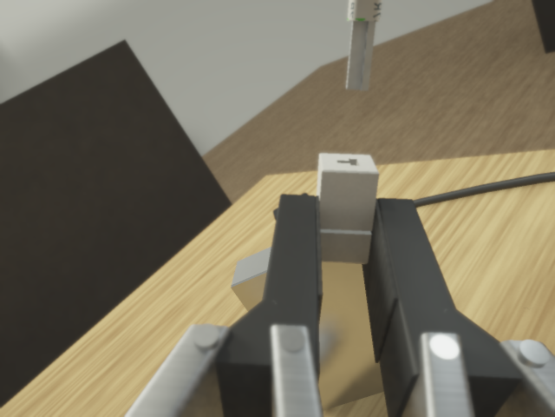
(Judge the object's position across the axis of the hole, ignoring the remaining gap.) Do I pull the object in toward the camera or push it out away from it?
Pull it in toward the camera, 1.3 mm.
